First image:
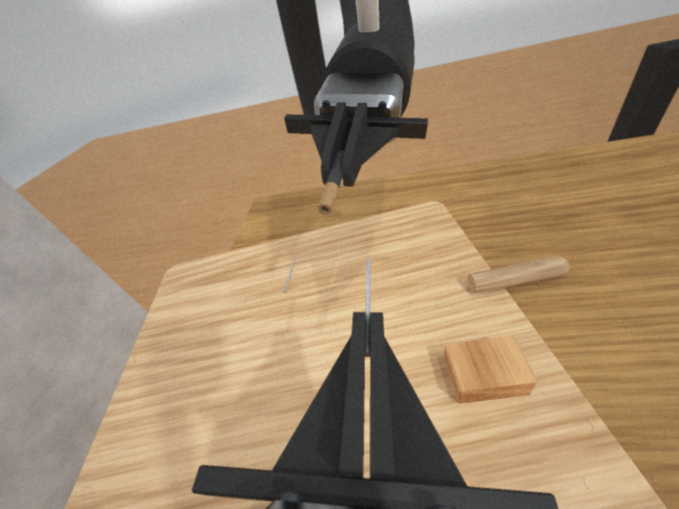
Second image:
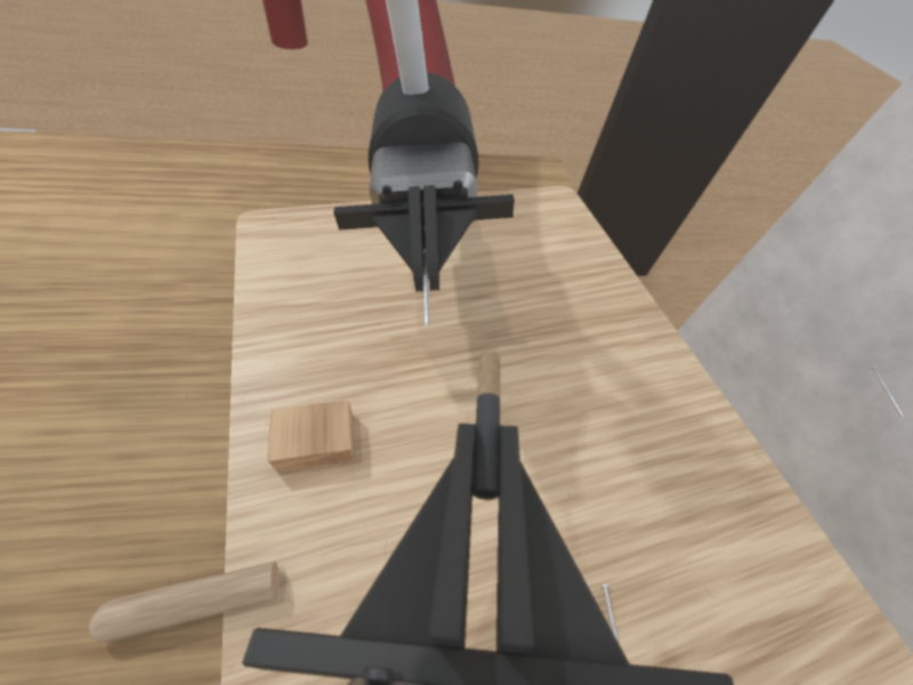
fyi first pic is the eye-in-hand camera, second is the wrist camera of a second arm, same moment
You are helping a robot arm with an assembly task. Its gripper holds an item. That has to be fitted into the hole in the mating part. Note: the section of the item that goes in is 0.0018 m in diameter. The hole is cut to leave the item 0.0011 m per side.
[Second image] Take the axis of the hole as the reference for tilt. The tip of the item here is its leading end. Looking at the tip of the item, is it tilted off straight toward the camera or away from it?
Away

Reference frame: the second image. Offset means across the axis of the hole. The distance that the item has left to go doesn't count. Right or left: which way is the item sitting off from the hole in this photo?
left

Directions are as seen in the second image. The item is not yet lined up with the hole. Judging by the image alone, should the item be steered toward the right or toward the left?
Toward the right

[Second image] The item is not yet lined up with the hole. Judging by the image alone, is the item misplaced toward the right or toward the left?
Toward the left

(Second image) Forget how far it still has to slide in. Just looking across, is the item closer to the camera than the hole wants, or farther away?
farther away

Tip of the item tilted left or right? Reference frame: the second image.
Right

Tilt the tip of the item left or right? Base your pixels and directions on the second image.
Left
